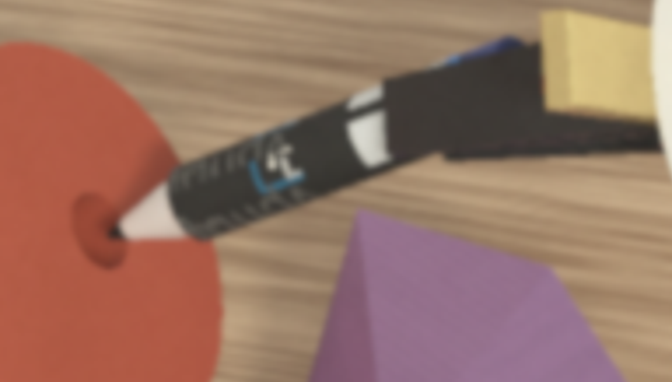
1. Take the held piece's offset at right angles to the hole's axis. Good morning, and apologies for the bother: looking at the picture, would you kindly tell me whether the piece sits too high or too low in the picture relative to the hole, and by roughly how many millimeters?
Too low, by 2 mm

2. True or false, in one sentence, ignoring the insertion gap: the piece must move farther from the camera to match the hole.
True, it must move farther from the camera.

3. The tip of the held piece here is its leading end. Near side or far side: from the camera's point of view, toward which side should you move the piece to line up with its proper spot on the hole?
Far side

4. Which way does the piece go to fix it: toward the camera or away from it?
Away from the camera, 5 mm.
